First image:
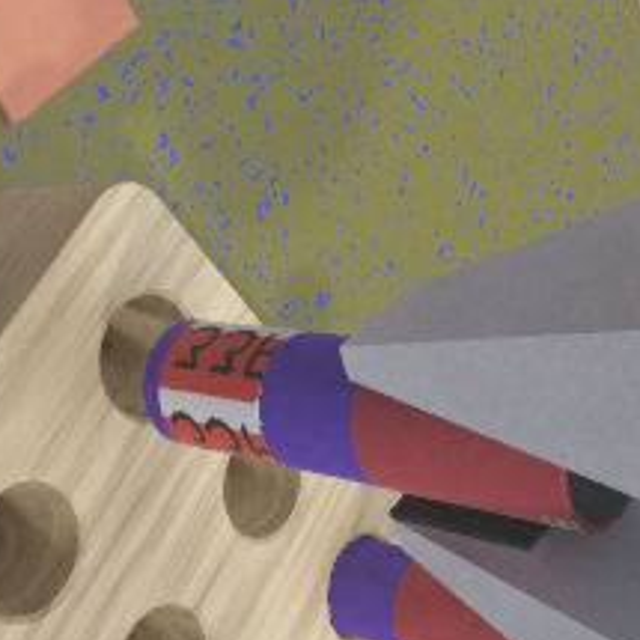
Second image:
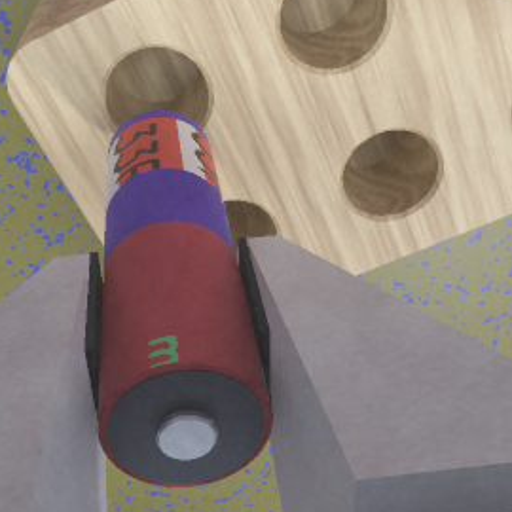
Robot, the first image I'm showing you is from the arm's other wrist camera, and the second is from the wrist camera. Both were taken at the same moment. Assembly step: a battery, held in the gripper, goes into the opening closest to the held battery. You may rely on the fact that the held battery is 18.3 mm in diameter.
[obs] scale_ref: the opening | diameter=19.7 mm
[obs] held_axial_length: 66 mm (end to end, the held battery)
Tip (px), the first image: [188, 381]
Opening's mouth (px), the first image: [152, 356]
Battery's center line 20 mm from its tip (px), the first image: [290, 397]
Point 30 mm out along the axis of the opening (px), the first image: [294, 371]
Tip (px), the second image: [159, 157]
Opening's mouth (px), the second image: [157, 99]
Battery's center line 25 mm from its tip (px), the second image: [167, 230]
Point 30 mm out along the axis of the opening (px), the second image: [158, 171]
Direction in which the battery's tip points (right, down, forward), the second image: [-0.09, -0.53, 0.84]
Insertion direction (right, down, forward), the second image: [-0.06, -0.53, 0.85]
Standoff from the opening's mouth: 13.6 mm
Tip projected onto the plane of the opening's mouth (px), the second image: [159, 126]
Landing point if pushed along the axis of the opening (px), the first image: [128, 373]

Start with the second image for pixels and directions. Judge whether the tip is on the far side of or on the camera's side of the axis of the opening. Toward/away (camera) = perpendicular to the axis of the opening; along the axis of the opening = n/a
Far side

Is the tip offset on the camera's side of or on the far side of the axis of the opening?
Far side

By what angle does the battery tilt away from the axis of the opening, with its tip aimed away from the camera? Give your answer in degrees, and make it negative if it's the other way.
0
